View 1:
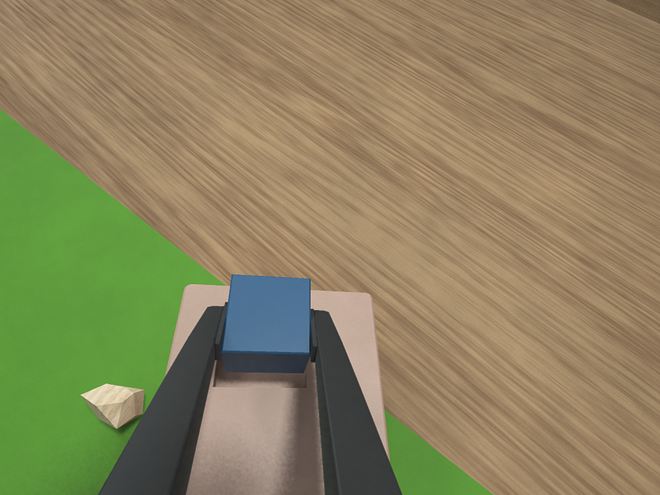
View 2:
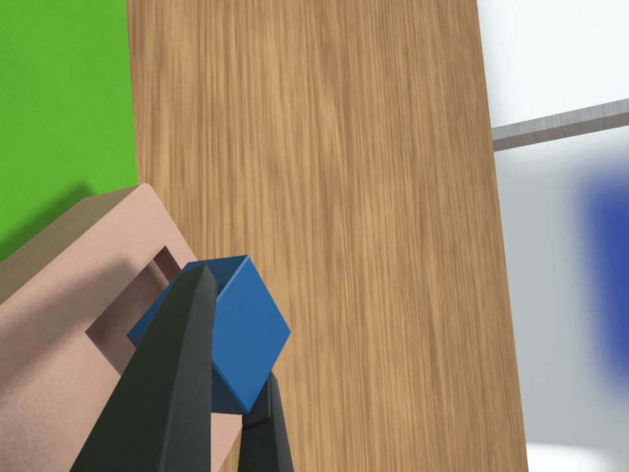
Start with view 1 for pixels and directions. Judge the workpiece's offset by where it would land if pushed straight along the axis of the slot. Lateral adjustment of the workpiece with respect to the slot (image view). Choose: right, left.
Left
